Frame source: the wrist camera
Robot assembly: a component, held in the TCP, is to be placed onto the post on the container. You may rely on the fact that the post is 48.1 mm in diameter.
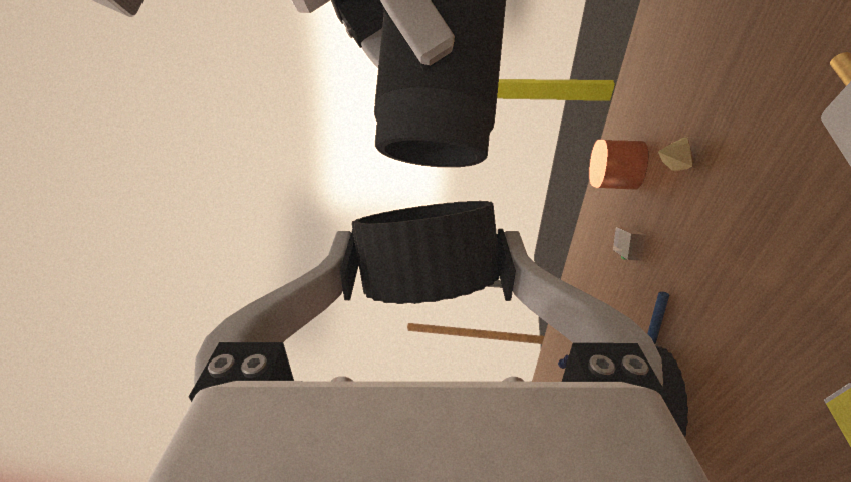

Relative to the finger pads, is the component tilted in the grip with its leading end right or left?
Left
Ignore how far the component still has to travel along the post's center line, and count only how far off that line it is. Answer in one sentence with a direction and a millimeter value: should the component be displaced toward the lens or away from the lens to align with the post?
It should be displaced 13.6 mm away from the lens.
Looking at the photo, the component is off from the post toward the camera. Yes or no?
Yes
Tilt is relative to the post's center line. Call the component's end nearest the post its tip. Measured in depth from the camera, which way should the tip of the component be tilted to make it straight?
Away from the camera
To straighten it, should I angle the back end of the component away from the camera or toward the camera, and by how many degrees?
Toward the camera, 12 degrees
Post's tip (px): (430, 154)
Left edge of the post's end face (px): (377, 148)
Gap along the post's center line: 26.3 mm
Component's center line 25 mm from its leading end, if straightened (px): (415, 275)
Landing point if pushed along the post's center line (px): (428, 145)
